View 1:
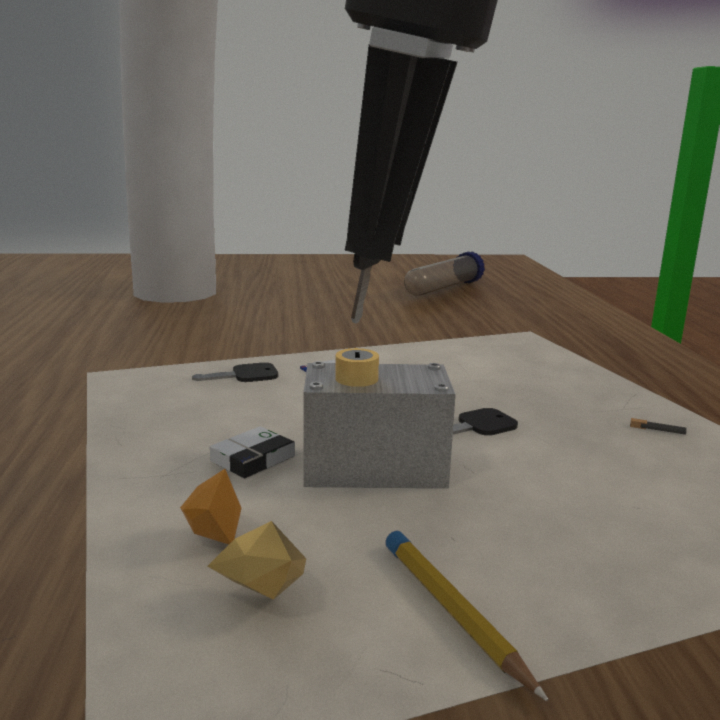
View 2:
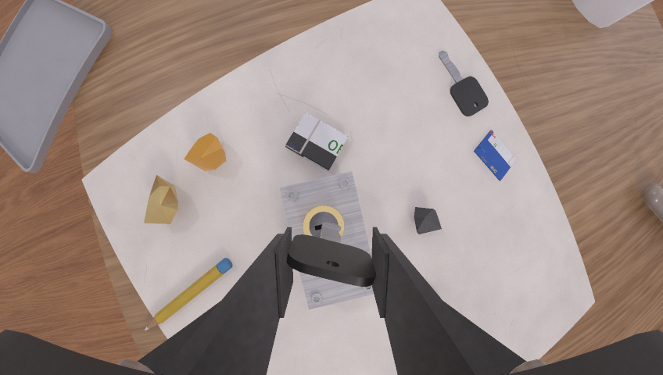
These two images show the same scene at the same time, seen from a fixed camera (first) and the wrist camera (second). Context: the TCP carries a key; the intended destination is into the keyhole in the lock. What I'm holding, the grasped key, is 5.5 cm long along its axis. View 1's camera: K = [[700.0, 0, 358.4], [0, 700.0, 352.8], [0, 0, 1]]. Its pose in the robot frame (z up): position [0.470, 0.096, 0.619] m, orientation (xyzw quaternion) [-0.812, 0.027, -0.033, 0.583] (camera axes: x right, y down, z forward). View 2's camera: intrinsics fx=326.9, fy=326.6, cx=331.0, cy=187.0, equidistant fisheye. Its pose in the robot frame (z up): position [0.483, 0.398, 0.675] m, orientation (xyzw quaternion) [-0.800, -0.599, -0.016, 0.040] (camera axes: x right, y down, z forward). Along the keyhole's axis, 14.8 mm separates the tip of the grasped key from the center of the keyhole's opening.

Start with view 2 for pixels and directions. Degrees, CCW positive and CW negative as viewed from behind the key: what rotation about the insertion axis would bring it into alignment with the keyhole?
28°
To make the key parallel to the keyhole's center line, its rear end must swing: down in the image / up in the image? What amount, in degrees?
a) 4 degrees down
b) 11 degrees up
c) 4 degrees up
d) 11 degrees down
b
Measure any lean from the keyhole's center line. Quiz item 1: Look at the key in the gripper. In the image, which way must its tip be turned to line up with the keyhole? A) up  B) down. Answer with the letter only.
B
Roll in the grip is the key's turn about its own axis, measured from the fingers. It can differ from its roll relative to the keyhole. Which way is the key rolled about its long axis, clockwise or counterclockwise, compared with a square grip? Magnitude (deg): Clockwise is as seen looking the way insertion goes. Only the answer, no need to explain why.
Clockwise, 15 degrees
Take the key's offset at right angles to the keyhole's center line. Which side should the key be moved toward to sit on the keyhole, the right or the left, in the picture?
left
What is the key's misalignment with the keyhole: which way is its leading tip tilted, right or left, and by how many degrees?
Right, 4 degrees
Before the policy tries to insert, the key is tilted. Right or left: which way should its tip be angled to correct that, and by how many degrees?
Left, 4 degrees
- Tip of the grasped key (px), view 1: (355, 322)
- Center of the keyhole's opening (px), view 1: (357, 355)
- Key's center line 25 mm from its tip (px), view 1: (366, 271)
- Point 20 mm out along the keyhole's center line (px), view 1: (358, 313)
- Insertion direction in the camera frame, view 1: [-0.02, 0.95, 0.32]
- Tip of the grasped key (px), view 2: (331, 224)
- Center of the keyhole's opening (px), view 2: (323, 226)
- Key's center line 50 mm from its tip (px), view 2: (331, 268)
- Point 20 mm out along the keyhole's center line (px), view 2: (326, 229)
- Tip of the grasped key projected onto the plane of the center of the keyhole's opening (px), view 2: (329, 222)
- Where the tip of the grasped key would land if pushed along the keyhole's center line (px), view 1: (354, 352)
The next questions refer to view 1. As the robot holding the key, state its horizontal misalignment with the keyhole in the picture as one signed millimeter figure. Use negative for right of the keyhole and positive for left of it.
+1.2 mm
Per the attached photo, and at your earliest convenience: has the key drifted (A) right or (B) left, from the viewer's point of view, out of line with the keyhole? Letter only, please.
B
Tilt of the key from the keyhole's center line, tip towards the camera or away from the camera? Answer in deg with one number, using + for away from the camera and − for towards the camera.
7
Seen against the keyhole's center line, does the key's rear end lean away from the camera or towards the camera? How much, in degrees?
Towards, 7 degrees
